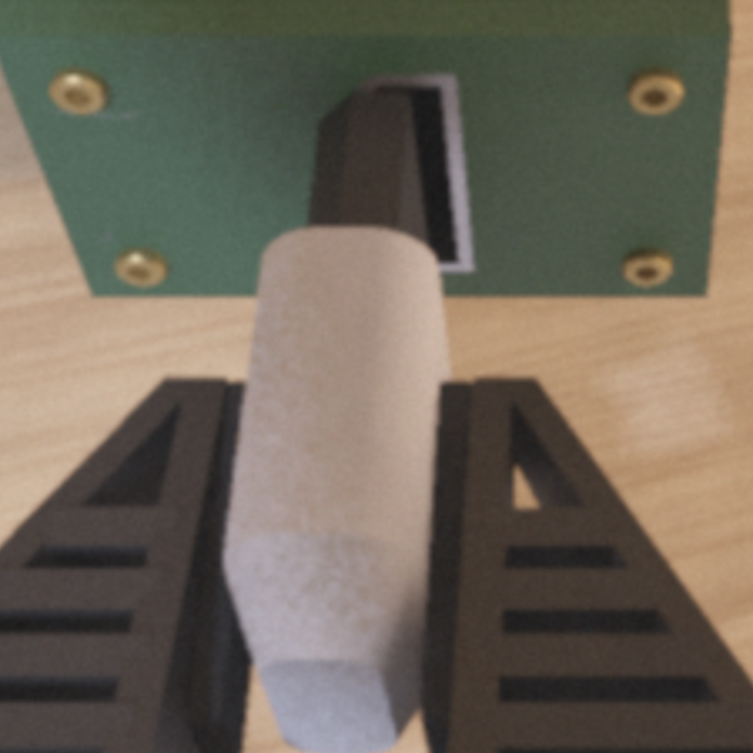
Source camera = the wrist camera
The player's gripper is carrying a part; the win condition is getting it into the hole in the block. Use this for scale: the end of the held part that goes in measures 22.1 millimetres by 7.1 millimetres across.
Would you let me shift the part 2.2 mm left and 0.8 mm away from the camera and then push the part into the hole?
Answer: No. That move goes the wrong way. Move the part 2.2 mm right and 0.8 mm away from the camera. Then guide it straight in.
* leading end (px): [375, 183]
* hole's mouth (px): [403, 180]
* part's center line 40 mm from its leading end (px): [335, 655]
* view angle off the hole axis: 51.5 degrees
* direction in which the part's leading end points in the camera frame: [0.00, -0.82, 0.57]
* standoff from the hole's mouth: 1.2 mm
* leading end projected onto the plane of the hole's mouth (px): [376, 171]
